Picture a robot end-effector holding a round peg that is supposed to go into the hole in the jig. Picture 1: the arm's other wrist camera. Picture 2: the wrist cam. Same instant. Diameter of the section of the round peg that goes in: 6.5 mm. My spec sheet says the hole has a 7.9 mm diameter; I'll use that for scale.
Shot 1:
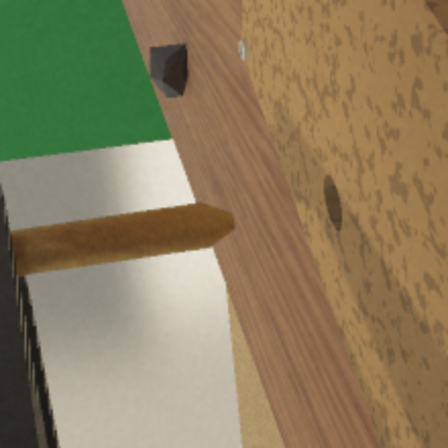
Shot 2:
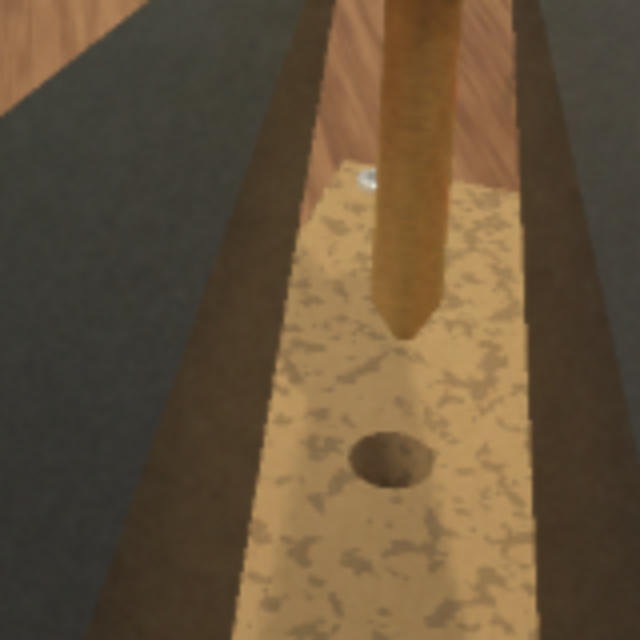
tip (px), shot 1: (233, 220)
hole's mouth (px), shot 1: (332, 202)
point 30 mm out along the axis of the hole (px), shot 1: (122, 227)
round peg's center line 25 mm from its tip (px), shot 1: (59, 246)
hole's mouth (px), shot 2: (391, 459)
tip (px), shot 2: (404, 333)
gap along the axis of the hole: 14.3 mm
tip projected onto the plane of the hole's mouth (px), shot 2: (391, 469)
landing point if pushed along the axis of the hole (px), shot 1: (336, 208)
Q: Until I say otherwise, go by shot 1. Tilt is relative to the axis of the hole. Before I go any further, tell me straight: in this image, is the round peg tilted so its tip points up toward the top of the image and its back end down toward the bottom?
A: Yes
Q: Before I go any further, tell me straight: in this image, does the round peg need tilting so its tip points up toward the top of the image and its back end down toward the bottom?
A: No
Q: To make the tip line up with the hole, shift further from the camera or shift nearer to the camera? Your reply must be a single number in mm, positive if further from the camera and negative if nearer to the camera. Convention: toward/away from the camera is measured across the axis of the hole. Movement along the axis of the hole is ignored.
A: 1.0
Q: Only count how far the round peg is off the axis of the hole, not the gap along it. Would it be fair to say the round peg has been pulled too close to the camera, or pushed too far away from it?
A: pulled
